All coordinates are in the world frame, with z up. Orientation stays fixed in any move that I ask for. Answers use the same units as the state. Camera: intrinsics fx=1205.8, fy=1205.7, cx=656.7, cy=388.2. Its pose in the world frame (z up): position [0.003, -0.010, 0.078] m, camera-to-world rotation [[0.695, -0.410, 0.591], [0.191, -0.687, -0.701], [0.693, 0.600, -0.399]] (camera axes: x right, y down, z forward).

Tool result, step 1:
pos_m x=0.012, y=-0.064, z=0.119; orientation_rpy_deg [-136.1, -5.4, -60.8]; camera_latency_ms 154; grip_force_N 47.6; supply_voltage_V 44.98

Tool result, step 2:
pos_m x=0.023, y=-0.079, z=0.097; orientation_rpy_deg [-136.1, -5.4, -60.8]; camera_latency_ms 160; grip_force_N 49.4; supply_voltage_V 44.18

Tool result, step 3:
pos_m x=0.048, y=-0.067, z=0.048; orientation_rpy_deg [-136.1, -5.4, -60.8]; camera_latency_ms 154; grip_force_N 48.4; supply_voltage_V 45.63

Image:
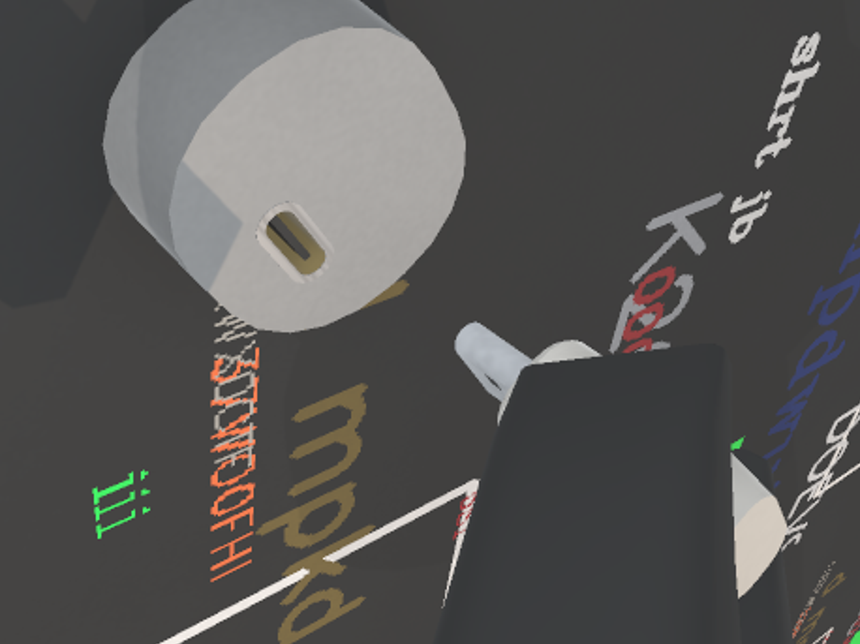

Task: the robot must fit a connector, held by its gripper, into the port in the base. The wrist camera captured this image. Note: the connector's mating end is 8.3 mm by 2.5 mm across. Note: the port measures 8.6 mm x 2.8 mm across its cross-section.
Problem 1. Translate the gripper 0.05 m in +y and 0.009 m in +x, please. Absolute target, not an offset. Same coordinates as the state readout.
x=0.057, y=-0.017, z=0.048

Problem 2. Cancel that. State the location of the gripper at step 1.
x=0.012, y=-0.064, z=0.119

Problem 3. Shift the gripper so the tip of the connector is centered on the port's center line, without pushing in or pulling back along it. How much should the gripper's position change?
x=0.002, y=-0.008, z=0.000
